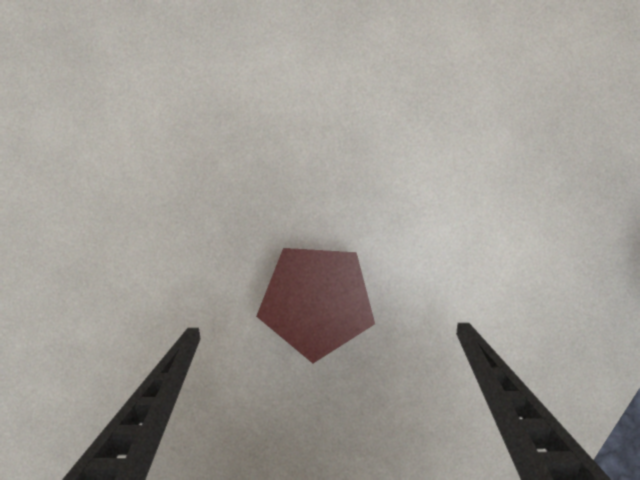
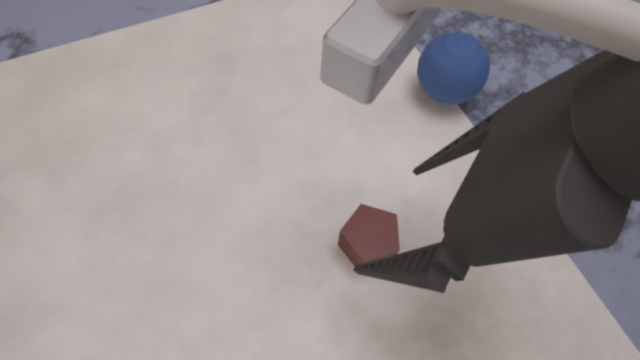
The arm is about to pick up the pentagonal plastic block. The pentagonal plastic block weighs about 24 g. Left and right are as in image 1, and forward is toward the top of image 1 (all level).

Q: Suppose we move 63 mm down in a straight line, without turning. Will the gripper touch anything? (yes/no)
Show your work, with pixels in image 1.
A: Path of the gripper's tip: (327, 330) to (327, 304)
Height above the table: 45 mm to -18 mm
After 45 mm, a finger hits the table at (422, 312).
Answer: yes
